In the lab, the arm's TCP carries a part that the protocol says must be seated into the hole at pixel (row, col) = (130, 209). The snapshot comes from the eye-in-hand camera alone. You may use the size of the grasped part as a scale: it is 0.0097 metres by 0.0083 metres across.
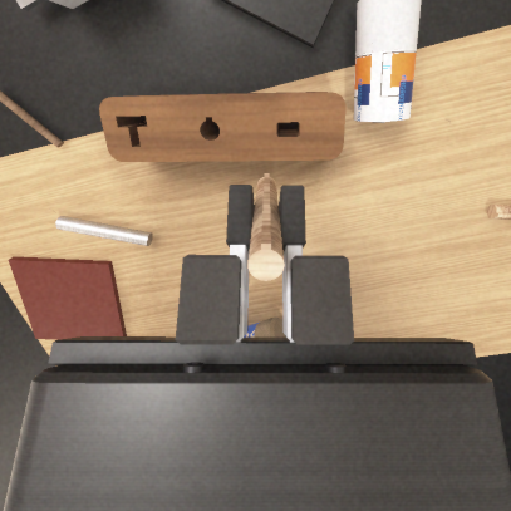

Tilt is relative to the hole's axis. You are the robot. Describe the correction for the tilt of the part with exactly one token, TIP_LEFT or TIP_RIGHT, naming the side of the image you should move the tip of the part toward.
TIP_RIGHT
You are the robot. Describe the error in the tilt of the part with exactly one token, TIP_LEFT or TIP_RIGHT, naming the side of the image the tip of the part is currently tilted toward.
TIP_LEFT
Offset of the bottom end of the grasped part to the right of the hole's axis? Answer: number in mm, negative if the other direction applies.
27.0
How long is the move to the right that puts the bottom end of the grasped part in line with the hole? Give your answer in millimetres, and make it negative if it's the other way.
-27.0
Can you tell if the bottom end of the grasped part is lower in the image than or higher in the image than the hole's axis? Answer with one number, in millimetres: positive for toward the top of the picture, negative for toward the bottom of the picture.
-20.8
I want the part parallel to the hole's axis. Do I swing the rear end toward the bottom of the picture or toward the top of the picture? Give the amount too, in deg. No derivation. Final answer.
down, 1.2°
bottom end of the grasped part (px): (266, 185)
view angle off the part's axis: 16.0°
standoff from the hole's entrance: 16.7 mm
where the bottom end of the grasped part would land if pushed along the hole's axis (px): (268, 175)
